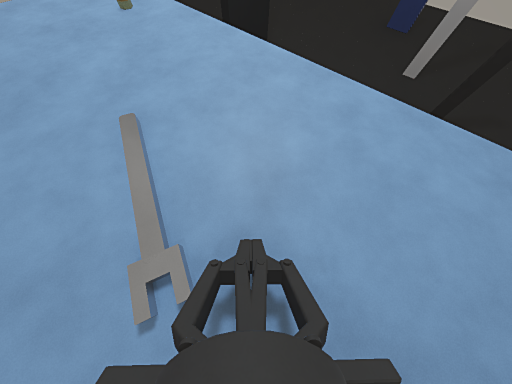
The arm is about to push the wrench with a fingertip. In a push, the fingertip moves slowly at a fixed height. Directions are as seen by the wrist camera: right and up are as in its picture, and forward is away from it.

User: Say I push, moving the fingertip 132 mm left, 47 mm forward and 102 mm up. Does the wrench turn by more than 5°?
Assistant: Yes

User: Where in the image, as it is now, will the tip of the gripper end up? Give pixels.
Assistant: (122, 130)
